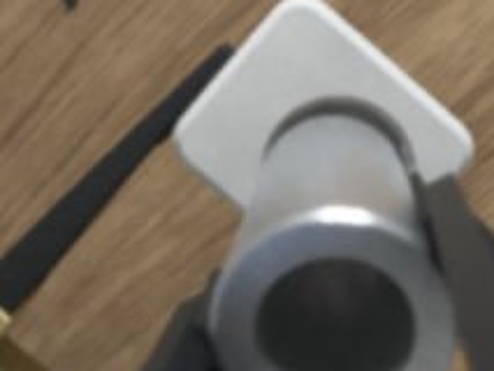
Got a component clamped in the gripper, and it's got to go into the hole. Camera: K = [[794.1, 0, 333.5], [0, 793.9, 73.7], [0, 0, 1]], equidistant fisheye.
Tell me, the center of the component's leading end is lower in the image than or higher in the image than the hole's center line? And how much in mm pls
lower, 0.8 mm
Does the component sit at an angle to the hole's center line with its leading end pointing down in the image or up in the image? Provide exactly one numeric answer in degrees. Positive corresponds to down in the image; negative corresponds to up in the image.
0
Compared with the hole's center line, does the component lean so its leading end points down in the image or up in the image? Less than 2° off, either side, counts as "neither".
neither
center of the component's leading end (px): (332, 186)
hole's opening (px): (338, 173)
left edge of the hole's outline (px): (268, 173)
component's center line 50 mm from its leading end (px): (333, 252)
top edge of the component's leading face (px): (332, 115)
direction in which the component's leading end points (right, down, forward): [-0.01, -0.09, 1.00]
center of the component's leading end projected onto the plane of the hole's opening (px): (332, 176)
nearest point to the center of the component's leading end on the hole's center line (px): (338, 183)
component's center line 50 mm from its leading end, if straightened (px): (332, 251)
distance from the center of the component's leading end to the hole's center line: 1.6 mm
